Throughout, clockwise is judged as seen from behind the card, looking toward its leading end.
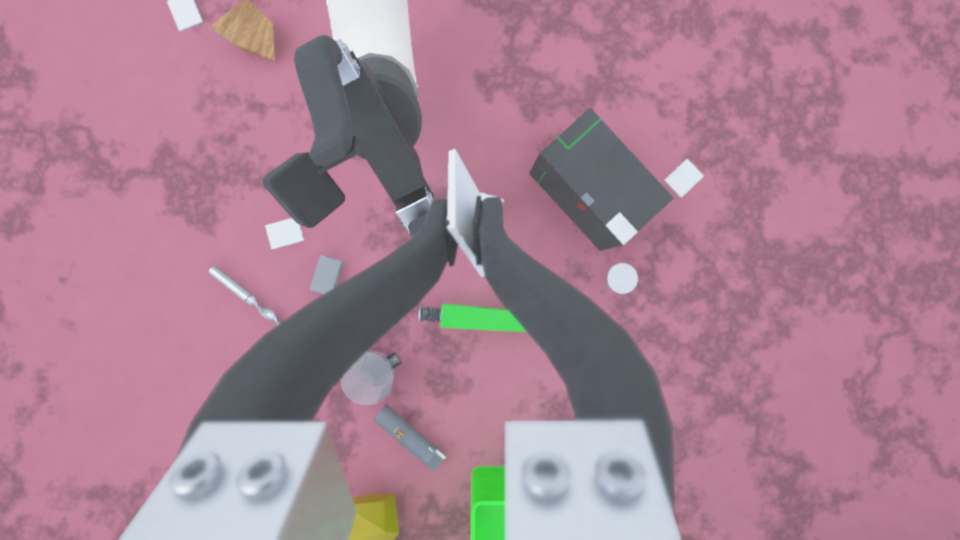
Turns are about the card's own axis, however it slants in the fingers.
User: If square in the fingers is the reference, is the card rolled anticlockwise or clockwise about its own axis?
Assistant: anticlockwise
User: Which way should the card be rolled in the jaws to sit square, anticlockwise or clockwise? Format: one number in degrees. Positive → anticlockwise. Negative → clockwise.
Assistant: -17.4
